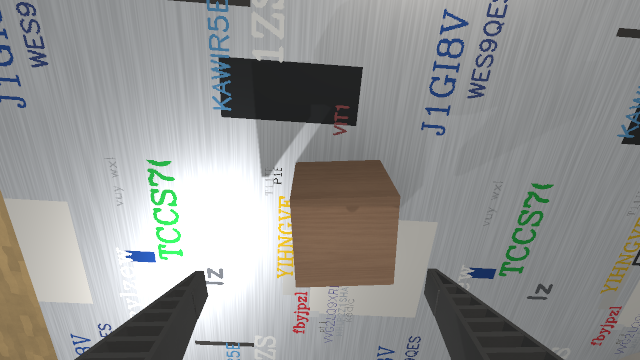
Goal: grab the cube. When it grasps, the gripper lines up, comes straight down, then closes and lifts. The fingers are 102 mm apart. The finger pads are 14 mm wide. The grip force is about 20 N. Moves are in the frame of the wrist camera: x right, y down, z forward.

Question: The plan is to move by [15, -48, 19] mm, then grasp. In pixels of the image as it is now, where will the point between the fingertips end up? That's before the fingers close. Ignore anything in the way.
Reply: [345, 178]

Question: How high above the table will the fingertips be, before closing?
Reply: 20 mm

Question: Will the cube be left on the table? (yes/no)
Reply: no

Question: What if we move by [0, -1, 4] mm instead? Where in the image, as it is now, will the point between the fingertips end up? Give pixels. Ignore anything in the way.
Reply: [316, 277]

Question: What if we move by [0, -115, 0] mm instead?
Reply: [316, 34]
